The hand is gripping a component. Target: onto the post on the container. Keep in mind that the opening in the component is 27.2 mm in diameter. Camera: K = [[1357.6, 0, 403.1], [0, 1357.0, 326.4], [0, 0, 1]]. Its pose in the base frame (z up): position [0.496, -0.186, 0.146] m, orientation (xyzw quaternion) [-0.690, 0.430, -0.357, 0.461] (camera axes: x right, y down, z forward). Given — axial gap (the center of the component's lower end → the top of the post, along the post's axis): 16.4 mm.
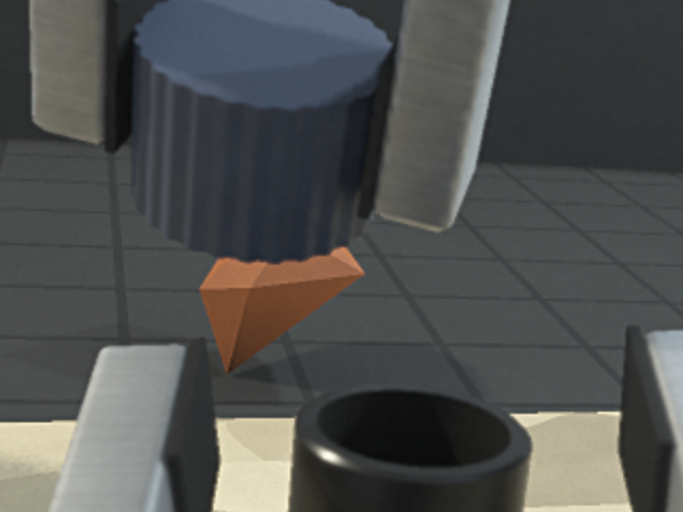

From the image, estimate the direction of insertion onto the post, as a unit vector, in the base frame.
[0.00, 0.00, -1.00]

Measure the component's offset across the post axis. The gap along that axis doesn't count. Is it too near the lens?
No
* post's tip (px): (414, 426)
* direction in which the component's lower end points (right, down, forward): [-0.14, 0.78, 0.61]
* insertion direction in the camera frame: [-0.10, 0.94, 0.32]
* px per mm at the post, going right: 9.1

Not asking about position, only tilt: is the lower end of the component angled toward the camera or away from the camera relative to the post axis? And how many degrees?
away, 19°
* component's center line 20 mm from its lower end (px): (267, 52)
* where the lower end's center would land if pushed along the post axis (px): (247, 313)

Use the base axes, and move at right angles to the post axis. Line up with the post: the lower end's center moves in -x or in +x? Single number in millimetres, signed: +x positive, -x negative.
-22.5

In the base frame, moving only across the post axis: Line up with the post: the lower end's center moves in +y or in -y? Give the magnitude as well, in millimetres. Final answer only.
-y, 33.0 mm

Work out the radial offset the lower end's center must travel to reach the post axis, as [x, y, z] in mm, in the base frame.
[-22.5, -33.0, 0.0]
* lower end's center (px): (254, 192)

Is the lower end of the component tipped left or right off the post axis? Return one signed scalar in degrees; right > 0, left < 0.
-3

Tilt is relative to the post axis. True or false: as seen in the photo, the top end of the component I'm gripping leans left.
False
